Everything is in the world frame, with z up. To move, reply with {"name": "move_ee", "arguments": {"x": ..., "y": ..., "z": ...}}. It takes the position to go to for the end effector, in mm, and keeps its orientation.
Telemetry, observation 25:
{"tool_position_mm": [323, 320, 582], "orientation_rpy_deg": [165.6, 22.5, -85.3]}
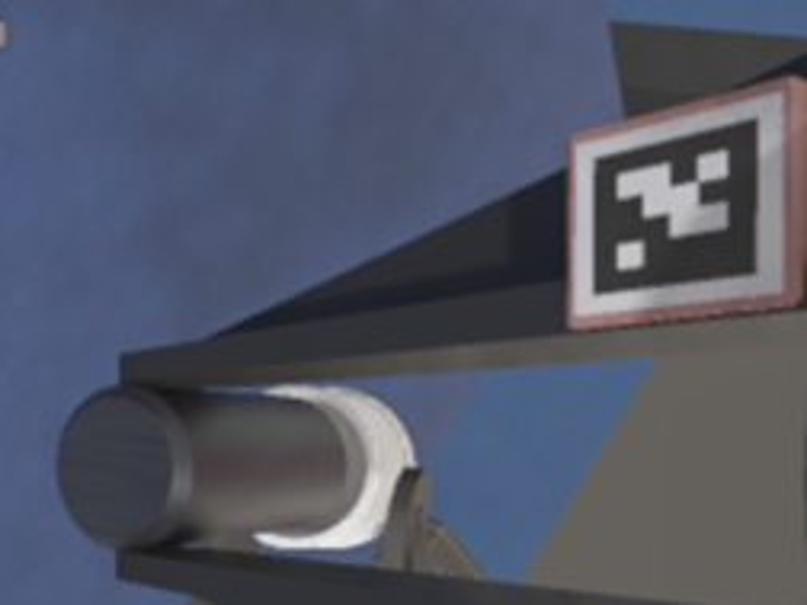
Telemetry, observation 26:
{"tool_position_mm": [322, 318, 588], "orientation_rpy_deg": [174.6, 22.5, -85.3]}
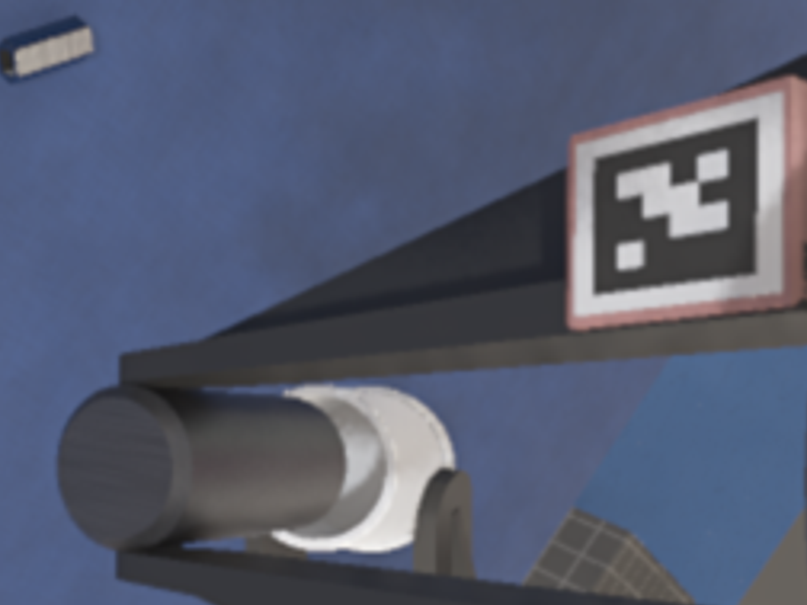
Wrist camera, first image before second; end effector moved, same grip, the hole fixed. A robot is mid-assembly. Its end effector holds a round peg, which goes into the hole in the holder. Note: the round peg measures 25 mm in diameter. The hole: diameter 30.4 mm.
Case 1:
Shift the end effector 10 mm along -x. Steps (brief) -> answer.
Now at [322, 318, 588]
Move by [-10, 0, 0]
x: 322 - 10 = 312
y: 318 + 0 = 318
z: 588 + 0 = 588
So: {"name": "move_ee", "arguments": {"x": 312, "y": 318, "z": 588}}
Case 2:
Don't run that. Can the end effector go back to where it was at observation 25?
{"name": "move_ee", "arguments": {"x": 323, "y": 320, "z": 582}}
